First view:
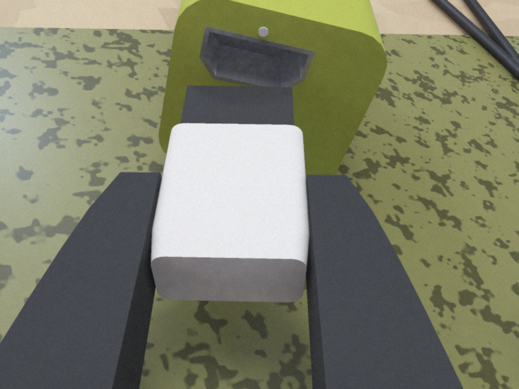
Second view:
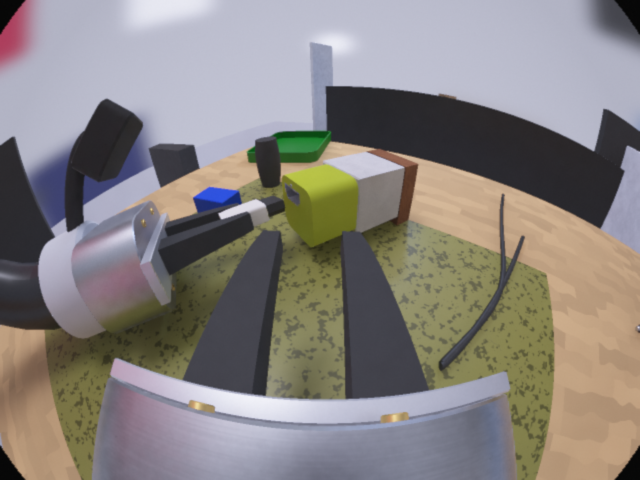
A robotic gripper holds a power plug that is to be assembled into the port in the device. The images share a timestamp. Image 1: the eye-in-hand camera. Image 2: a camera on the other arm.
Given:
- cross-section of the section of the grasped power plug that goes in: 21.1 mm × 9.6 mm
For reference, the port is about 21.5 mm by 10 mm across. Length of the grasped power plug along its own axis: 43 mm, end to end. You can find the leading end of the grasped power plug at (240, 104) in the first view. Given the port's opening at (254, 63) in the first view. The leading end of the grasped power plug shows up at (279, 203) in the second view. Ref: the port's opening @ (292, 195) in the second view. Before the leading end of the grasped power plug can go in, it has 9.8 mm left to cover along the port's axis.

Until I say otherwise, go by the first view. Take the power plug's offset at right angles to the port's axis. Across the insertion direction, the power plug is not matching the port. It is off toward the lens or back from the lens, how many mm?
Back from the lens, 3.9 mm.

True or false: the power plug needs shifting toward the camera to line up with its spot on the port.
True

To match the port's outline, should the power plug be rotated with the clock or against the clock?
with

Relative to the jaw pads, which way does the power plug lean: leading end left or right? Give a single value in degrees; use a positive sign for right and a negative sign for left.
0.3

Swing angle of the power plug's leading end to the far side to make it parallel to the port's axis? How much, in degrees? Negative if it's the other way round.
1.4

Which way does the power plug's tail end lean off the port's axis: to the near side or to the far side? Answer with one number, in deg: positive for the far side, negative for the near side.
1.4

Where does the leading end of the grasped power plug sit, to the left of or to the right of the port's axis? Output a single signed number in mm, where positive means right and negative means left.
-2.6

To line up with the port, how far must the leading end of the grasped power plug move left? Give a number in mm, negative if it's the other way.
-2.6

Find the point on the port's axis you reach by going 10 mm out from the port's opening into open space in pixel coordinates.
(253, 90)

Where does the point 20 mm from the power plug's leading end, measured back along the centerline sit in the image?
(235, 172)

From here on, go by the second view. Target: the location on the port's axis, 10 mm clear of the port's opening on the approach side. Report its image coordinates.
(279, 199)

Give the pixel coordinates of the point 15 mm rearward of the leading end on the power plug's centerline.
(260, 210)

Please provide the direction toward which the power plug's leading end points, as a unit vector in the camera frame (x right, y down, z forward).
[0.84, -0.37, 0.39]

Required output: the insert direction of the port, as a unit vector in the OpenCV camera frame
[0.85, -0.35, 0.40]

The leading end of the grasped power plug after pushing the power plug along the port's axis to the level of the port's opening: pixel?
(291, 199)

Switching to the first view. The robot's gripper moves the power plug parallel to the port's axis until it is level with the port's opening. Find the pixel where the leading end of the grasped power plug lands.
(241, 78)

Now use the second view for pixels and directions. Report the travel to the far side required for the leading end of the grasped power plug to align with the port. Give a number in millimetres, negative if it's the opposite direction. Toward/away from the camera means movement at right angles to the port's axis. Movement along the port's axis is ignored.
-3.7
